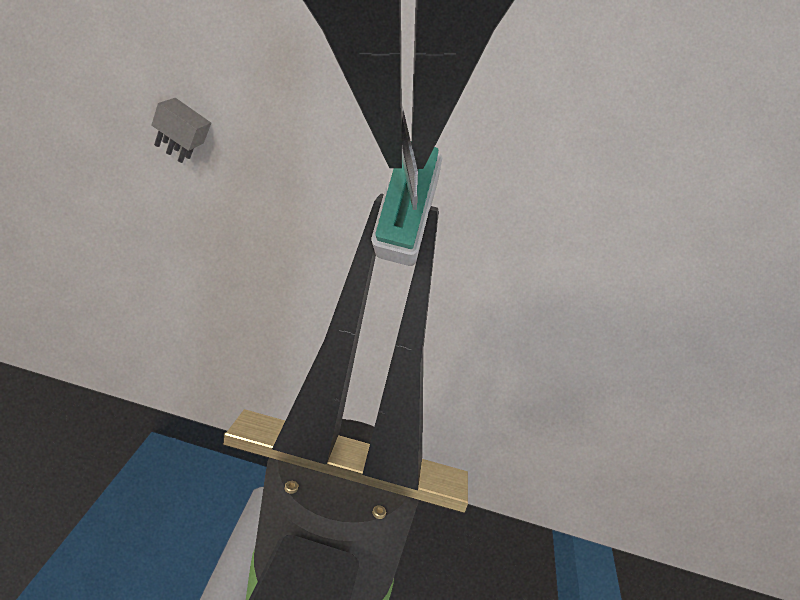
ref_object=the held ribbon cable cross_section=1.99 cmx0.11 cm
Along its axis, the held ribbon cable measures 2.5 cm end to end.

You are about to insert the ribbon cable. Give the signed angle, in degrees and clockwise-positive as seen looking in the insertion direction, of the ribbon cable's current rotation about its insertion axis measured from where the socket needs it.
-27°
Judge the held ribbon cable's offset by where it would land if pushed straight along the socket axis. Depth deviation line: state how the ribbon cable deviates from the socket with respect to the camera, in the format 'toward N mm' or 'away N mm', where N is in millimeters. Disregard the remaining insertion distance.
away 2.3 mm
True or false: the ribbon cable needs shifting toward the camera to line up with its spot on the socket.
True
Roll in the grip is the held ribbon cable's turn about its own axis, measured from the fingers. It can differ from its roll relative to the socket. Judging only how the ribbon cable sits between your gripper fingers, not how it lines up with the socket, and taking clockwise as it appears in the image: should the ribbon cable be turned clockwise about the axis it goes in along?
Yes
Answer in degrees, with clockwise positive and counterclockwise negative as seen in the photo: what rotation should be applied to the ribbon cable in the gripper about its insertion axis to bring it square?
+13°
